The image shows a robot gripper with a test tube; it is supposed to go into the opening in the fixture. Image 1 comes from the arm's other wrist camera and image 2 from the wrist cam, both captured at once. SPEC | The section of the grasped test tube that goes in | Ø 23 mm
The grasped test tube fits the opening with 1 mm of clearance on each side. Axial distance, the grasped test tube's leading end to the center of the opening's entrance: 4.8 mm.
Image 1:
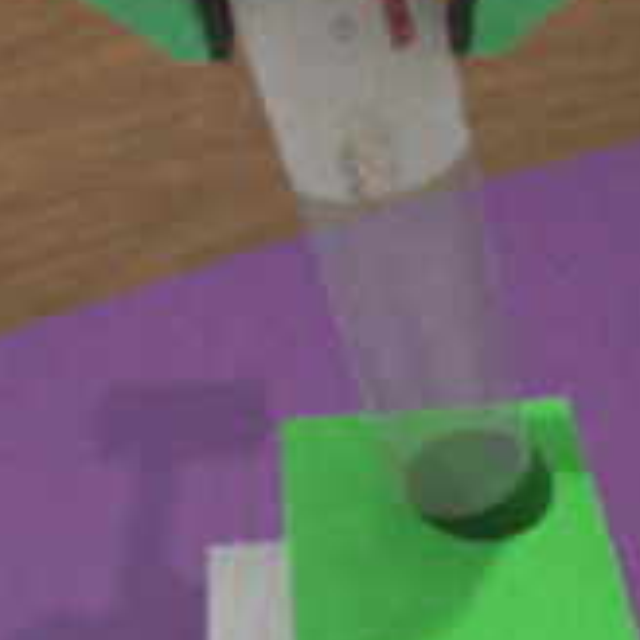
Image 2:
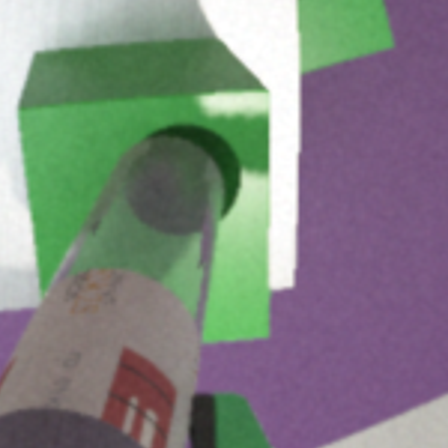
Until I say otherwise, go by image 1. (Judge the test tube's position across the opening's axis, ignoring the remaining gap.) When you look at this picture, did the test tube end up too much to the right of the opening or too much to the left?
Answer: left
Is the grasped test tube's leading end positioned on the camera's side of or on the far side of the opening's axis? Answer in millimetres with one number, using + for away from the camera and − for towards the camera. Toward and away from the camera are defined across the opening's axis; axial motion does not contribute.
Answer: -0.6
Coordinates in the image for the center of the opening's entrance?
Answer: (480, 483)
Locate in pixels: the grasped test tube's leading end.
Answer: (459, 464)
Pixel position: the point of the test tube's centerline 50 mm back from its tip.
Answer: (395, 215)
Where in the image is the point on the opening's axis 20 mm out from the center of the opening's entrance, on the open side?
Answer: (489, 397)
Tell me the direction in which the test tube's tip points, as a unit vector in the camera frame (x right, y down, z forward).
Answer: [0.23, 0.67, 0.71]
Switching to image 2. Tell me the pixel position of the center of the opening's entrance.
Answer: (183, 181)
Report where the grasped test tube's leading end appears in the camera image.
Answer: (166, 189)
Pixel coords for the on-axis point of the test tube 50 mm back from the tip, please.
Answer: (127, 307)
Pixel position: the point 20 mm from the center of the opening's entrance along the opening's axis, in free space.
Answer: (195, 218)
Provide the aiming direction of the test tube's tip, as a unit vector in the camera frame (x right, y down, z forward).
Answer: [0.20, -0.50, 0.84]
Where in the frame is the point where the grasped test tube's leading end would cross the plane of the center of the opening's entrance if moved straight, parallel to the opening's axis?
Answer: (164, 181)
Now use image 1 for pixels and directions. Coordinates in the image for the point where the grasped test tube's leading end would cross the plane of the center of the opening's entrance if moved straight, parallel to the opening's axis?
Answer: (458, 483)
